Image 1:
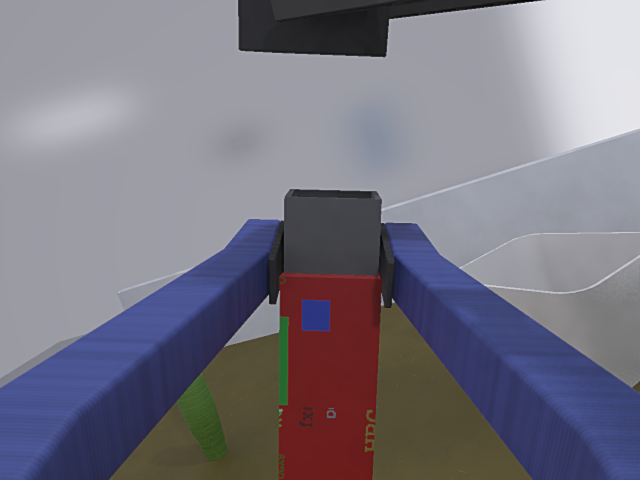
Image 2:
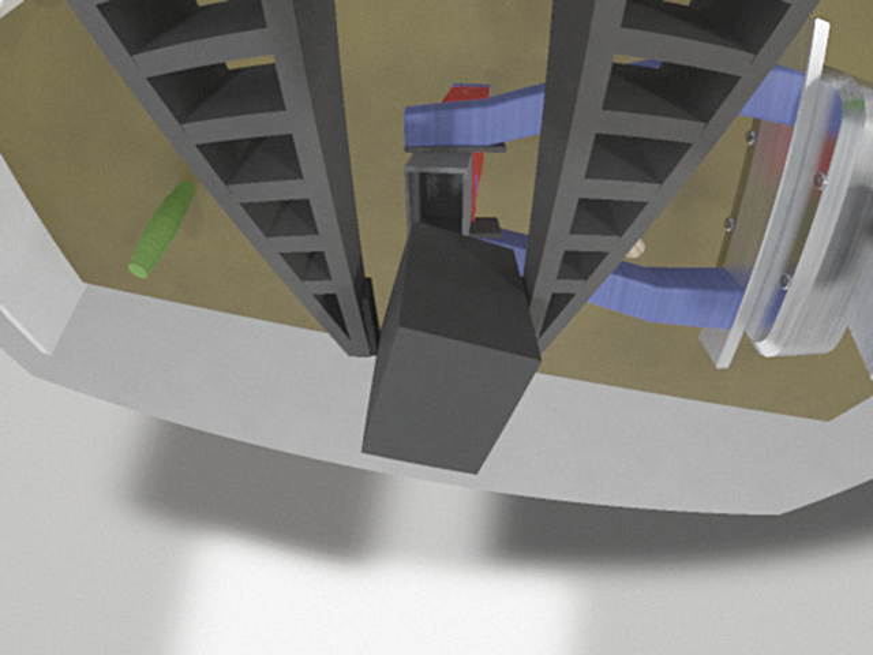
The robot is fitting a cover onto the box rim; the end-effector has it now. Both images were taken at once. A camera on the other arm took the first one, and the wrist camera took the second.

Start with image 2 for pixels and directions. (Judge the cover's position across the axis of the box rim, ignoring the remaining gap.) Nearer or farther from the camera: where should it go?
nearer
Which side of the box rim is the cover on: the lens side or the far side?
the far side
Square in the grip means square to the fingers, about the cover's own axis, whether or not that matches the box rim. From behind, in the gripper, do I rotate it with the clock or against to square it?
against
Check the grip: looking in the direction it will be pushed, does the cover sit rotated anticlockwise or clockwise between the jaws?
It sits rotated clockwise between the jaws.
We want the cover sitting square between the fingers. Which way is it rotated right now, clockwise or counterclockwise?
Right now it's rotated clockwise, by 17°.
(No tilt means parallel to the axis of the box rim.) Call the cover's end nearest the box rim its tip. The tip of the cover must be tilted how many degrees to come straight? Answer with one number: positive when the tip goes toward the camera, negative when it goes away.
+3°
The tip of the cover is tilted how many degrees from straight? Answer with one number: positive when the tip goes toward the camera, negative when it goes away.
-3°
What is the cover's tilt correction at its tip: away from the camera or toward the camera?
The tip needs 3° toward the camera.
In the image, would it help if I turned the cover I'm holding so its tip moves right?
Yes
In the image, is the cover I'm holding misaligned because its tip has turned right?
No
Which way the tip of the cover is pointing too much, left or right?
It points too much to the left.
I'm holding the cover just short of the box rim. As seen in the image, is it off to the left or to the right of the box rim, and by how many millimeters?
To the right, 6.4 mm
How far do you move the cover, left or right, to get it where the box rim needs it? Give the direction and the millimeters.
6.4 mm left
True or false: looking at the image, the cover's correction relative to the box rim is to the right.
False
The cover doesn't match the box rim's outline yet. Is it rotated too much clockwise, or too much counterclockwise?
It's rotated too much clockwise.
